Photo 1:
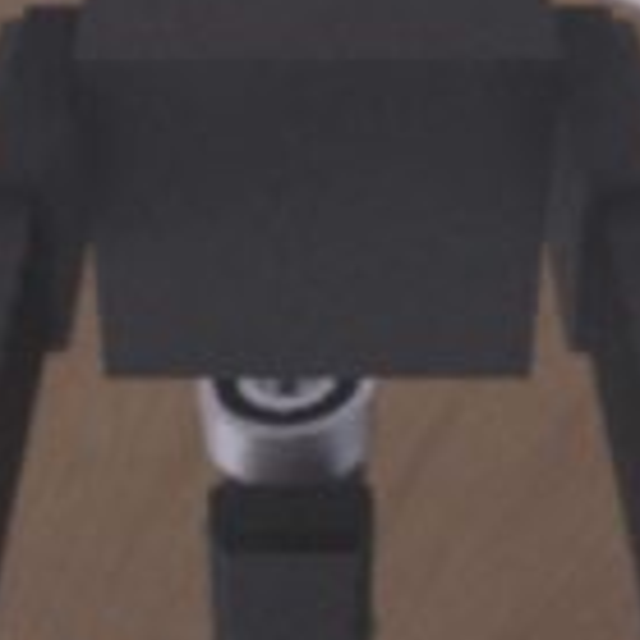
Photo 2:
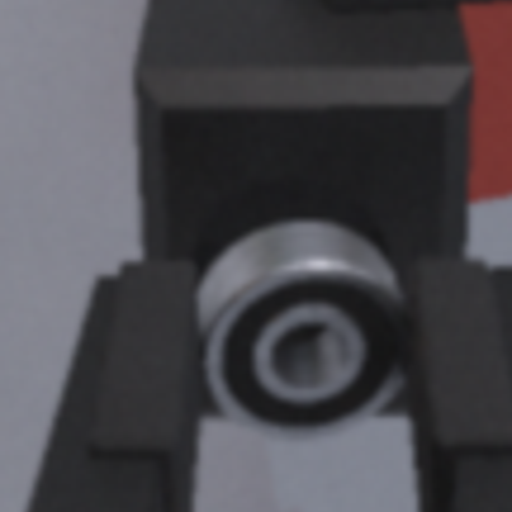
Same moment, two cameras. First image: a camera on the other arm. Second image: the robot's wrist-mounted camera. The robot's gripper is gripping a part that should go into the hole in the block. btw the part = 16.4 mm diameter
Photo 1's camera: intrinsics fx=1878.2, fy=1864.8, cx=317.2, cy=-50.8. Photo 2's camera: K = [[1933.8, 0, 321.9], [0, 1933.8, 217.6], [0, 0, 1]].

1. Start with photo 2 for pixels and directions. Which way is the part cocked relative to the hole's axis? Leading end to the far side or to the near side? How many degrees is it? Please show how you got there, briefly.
Leading end at [296, 312]
10 mm back along its center line: [316, 382]
If it were straight, that would be at [296, 376]
The difference has a component of 7.2 px to the far side
At about 11.53 px/mm, that's 7.2 / 11.53 = 0.6 mm
Its rear end leans asin(0.6 / 10) = 3° that way, so its leading end points to the near side
So: near side, 3°
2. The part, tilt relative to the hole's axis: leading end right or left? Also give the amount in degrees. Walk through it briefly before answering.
Leading end at [296, 312]
10 mm back along its center line: [316, 382]
If it were straight, that would be at [296, 376]
The difference has a component of 20.2 px right
At about 13.32 px/mm, that's 20.2 / 13.32 = 1.5 mm
Its rear end leans asin(1.5 / 10) = 9° that way, so its leading end points left
So: left, 9°
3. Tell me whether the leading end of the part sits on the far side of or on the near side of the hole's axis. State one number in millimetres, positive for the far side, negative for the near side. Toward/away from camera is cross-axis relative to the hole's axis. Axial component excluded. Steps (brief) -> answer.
Photo 2: leading end at [296, 312], hole at [290, 268]
Photo 1: leading end at [287, 375], hole at [323, 261]
Let g be the gap along the axis, d the offset away from photo 2's camera, and s the offset to the right in photo 2
s ≈ 0.5 mm
In photo 2 it looks 3.5 mm out along the axis: 0.46 g + 0.89 d = 3.5
In photo 1 it looks 10.4 mm out along the axis: 0.71 g - 0.01 d + 0.71 s = 10.4
Solving: g = 14.1 mm, d = -3.4 mm
So: -3.4
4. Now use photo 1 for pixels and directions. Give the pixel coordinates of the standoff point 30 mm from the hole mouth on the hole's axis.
[323, 480]
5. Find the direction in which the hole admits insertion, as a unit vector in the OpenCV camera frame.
[0.00, -0.81, -0.58]
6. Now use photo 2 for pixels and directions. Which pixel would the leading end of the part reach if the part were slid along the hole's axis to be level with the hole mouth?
[296, 234]
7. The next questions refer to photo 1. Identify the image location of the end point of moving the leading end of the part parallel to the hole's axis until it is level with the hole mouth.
[285, 266]
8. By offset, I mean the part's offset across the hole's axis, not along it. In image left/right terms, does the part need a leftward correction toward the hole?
No
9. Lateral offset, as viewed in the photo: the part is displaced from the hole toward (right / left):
Left
